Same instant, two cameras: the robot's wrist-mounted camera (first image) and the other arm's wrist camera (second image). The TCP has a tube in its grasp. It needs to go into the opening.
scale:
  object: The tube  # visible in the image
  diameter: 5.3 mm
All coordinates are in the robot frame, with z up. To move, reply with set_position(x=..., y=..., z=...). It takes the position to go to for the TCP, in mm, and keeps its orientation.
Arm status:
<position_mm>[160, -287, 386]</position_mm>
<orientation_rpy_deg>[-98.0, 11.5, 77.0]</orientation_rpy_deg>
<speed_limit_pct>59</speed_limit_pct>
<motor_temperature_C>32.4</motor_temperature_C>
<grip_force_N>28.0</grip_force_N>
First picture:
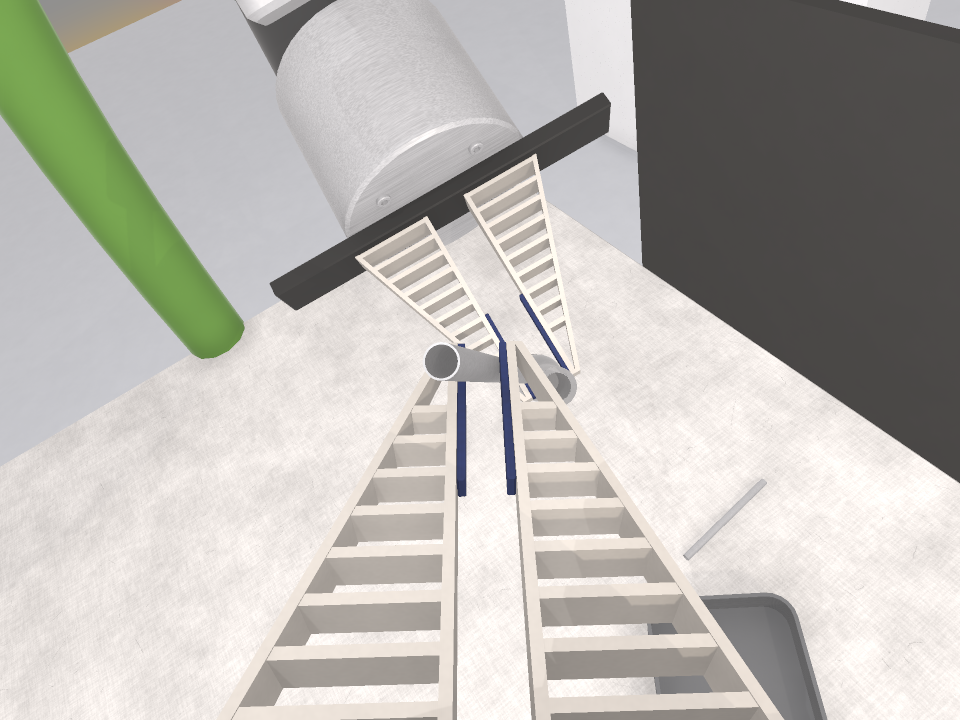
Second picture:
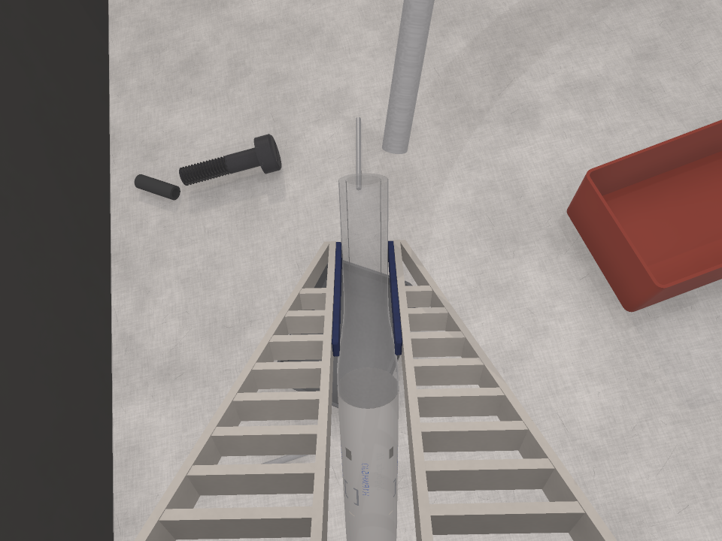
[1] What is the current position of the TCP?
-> [160, -287, 386]
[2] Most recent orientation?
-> [-98.0, 11.5, 77.0]
